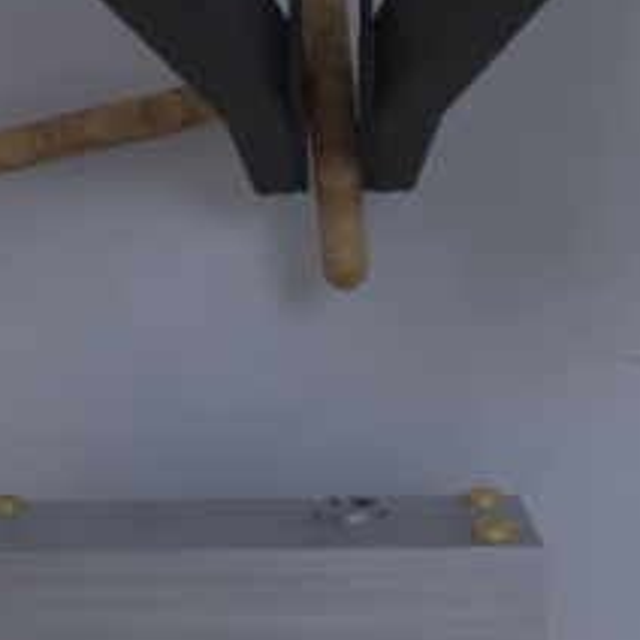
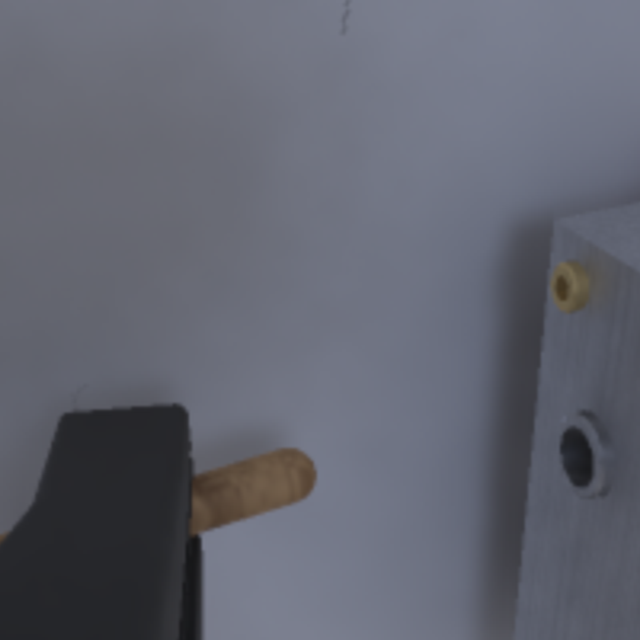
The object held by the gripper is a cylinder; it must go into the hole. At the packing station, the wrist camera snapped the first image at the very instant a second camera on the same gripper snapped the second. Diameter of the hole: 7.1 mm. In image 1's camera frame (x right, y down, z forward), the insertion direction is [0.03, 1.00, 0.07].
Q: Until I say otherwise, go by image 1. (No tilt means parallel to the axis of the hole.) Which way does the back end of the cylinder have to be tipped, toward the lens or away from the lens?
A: Away from the lens

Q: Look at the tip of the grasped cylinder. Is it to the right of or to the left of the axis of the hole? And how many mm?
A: 0 mm

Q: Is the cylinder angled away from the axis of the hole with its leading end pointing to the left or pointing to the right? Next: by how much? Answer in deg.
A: 3° right

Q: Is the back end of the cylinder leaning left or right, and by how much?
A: Left, 3°

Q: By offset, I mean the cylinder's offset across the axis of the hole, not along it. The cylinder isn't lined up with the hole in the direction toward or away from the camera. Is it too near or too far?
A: Too far

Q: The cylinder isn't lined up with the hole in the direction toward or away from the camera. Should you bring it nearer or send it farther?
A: Nearer
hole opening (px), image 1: x=350, y=502
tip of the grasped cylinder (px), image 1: x=347, y=290
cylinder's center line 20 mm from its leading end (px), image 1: x=334, y=143
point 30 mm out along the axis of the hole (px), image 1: x=344, y=272
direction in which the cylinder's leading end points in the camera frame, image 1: [0.09, 0.99, 0.11]
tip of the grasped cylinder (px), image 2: x=313, y=468
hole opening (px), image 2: x=577, y=457
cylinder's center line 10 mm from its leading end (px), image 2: x=232, y=493
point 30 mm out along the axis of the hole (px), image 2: x=325, y=516
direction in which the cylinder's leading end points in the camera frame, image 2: [0.94, -0.30, 0.16]
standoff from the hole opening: 27 mm
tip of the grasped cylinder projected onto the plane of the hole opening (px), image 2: x=531, y=418
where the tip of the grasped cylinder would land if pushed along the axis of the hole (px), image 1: x=352, y=487

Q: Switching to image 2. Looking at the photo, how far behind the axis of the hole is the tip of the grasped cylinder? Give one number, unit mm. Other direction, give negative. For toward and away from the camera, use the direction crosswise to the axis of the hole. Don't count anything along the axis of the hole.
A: +9

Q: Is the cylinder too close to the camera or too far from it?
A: Too far
